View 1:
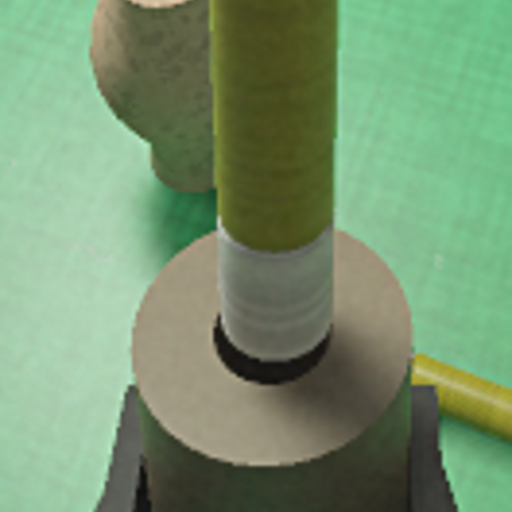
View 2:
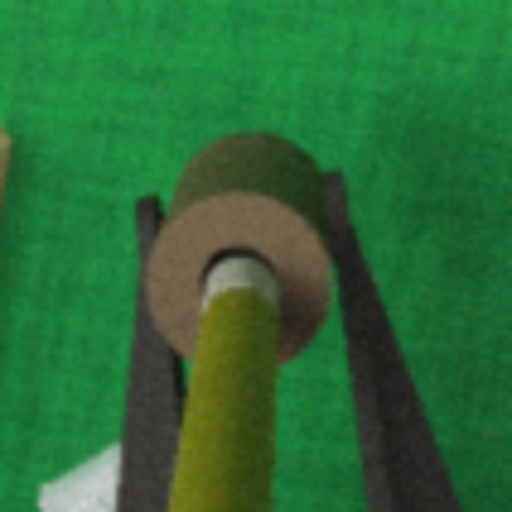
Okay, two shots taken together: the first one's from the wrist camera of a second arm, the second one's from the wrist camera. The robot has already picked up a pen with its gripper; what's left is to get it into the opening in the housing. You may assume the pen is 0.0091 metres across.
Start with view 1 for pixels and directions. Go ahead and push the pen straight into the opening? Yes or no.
Yes. It's lined up and straight, so push it straight in.
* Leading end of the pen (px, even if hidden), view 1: (276, 319)
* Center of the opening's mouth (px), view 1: (272, 331)
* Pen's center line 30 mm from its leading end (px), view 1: (274, 48)
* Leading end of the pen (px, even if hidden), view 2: (242, 291)
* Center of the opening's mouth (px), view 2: (239, 284)
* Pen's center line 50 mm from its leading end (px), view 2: (228, 437)
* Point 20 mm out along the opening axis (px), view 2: (229, 335)
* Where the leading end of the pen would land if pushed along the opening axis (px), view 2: (243, 286)
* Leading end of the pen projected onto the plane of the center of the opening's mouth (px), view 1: (277, 335)
